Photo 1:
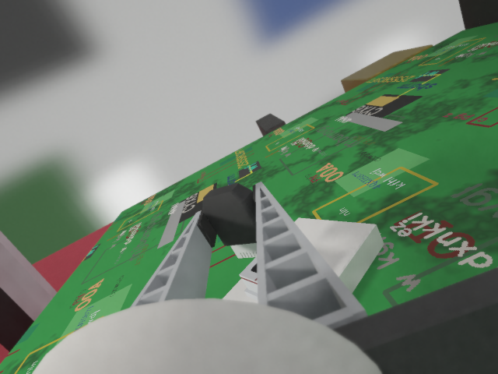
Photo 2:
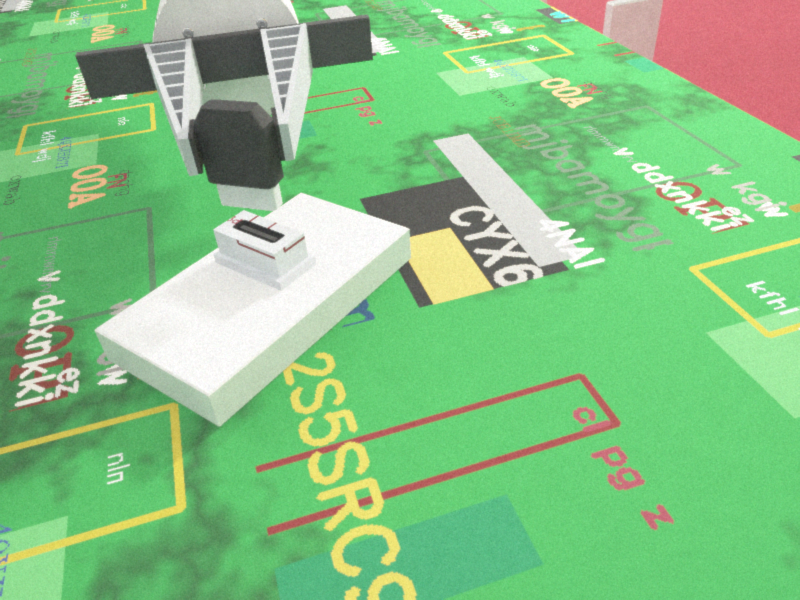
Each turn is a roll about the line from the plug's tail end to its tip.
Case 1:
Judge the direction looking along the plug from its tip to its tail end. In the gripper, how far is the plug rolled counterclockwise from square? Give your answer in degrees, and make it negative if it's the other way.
29
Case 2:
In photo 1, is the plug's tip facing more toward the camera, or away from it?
away
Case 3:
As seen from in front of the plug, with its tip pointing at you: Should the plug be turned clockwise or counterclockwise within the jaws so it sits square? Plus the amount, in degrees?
clockwise, 29°
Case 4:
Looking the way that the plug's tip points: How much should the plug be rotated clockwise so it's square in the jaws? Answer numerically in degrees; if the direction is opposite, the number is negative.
-29
